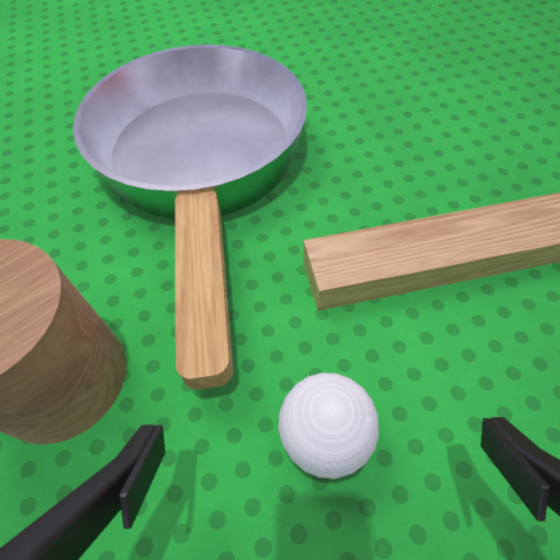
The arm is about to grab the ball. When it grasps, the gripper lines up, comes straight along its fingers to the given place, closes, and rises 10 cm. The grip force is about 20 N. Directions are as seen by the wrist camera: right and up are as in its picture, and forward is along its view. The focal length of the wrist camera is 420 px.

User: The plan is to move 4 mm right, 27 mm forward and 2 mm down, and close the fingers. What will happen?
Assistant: It's held firmly, and lifts cleanly.

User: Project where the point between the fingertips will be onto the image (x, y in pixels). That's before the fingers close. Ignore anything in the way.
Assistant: (324, 414)

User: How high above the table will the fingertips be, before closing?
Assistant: 24 mm
